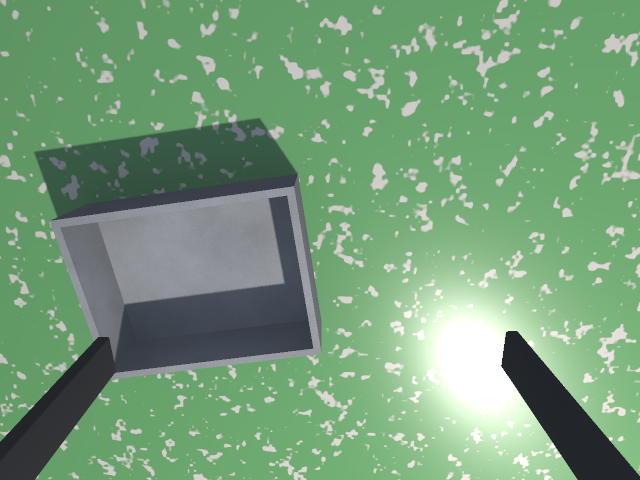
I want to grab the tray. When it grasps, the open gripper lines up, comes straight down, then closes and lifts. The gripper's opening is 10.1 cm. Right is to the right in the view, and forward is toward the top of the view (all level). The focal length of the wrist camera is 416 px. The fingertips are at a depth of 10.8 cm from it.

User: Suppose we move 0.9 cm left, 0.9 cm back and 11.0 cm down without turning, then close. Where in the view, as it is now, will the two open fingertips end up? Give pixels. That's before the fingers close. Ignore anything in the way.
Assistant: (200, 245) and (395, 242)

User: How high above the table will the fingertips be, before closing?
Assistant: 2.9 cm

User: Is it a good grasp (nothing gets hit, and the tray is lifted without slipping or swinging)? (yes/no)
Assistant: yes
